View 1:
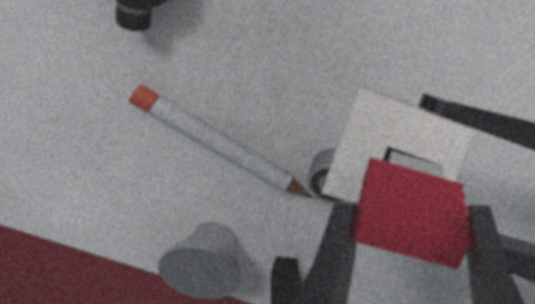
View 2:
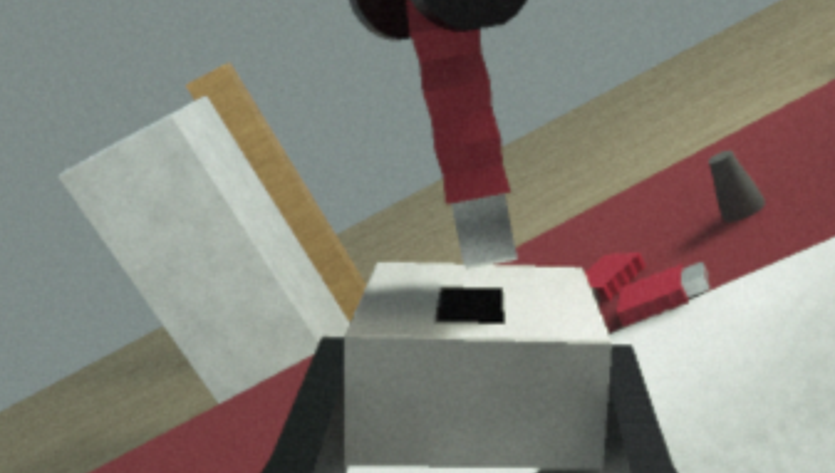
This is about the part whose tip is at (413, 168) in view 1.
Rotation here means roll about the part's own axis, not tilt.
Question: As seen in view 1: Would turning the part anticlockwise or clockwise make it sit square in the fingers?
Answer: anticlockwise

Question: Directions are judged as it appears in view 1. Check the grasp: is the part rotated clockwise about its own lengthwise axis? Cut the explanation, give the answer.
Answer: yes

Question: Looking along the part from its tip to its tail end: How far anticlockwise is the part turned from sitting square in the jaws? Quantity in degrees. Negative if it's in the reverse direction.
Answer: 16

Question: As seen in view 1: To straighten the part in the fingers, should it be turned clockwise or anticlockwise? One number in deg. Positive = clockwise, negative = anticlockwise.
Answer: -16
